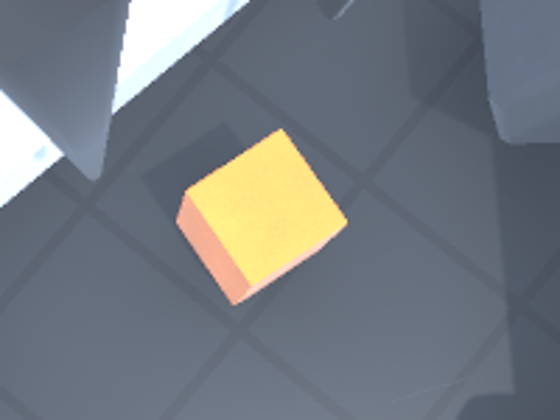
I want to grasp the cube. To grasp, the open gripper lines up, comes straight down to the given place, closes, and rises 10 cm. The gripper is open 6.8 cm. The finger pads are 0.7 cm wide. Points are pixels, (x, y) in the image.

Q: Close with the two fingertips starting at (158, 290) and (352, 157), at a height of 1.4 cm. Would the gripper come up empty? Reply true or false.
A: false
